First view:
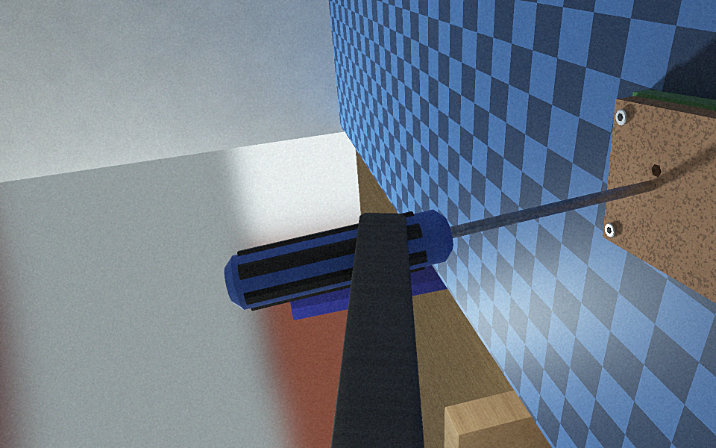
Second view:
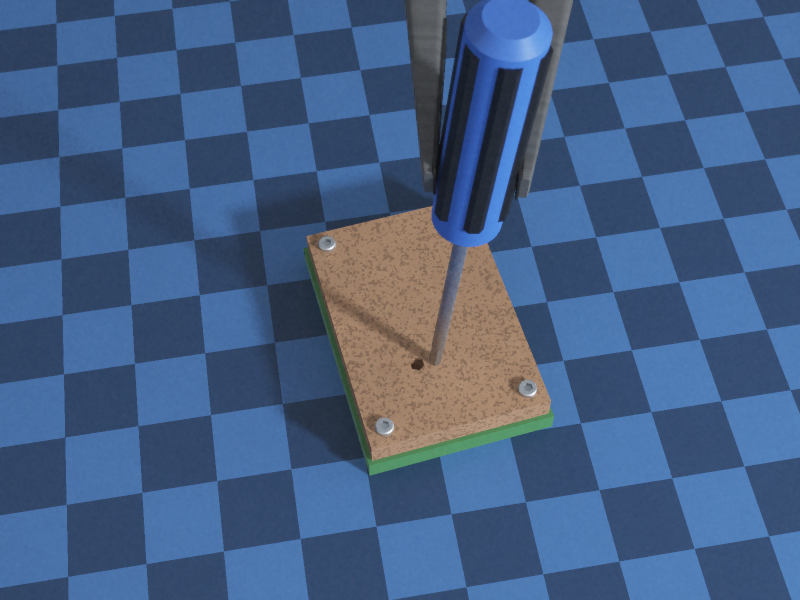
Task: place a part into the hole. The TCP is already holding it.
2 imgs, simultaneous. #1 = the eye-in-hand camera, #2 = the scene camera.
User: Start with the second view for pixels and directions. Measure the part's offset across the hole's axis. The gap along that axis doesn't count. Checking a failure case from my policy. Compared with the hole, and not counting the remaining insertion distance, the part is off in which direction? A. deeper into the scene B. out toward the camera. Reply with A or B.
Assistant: A

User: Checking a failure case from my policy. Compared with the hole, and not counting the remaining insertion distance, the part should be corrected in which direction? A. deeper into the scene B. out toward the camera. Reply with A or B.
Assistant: B

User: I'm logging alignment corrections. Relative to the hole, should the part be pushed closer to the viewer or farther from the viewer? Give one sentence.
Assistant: It should be pushed closer to the viewer.

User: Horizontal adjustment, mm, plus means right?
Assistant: -5.3 mm

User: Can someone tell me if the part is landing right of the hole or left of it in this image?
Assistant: It's landing right of it.

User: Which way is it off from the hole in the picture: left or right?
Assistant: Right

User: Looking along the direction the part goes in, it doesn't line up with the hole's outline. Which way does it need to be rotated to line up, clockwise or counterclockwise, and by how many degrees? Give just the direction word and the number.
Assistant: counterclockwise 21

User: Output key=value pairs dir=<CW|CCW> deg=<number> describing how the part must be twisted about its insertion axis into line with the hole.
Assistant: dir=CCW deg=21

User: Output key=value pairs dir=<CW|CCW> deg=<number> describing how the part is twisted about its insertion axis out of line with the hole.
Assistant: dir=CW deg=21

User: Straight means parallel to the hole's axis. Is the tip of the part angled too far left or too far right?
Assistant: Too far left
